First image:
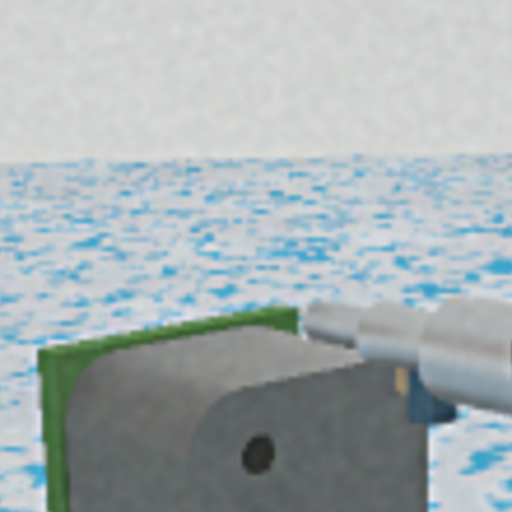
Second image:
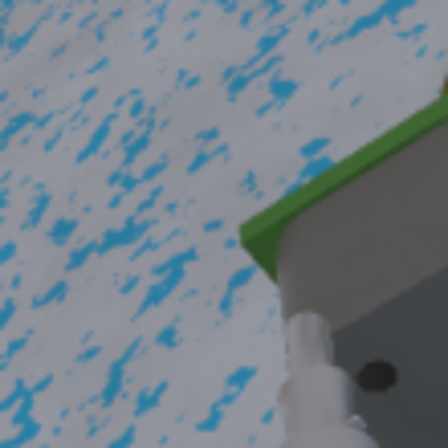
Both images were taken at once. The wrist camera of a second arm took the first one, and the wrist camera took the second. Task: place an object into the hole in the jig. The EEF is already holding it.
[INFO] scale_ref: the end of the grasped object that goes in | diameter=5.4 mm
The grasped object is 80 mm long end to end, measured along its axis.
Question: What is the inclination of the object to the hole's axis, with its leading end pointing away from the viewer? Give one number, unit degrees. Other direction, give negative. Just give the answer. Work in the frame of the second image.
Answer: 1
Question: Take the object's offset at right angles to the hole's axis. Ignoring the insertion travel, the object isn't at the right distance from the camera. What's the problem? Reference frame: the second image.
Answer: It's too close to the camera.
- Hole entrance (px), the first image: (259, 455)
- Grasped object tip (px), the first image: (317, 320)
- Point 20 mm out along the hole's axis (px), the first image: (352, 487)
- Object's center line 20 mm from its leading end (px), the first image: (424, 341)
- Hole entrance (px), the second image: (377, 377)
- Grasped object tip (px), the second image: (306, 329)
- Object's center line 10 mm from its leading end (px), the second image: (314, 380)
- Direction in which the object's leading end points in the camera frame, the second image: [-0.14, -0.67, 0.73]
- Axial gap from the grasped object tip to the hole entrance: 12 mm
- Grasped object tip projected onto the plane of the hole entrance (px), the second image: (299, 274)
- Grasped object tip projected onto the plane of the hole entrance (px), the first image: (262, 307)
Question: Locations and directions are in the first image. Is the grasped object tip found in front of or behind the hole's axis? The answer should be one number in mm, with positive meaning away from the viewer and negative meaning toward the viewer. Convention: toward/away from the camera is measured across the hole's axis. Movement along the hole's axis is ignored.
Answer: -7
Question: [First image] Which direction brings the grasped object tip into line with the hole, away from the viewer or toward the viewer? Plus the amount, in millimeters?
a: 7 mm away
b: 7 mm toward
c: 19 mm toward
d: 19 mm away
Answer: a
